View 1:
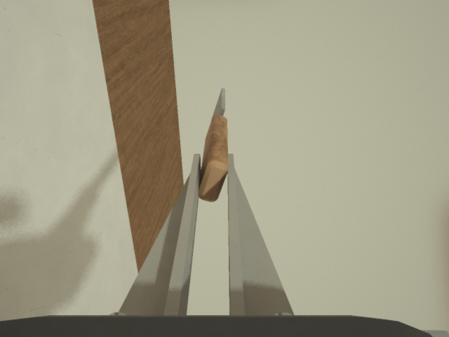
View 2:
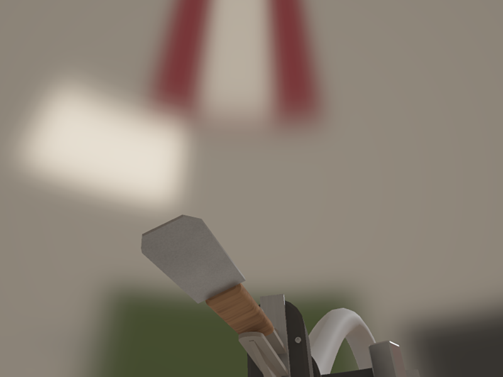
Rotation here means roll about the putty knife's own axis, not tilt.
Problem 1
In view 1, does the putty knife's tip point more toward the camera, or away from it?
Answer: Away
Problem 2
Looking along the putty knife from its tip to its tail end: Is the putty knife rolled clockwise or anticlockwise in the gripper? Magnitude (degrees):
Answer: 18.6° anticlockwise
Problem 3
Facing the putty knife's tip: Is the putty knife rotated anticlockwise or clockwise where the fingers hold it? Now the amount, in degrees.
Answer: 18.6° anticlockwise
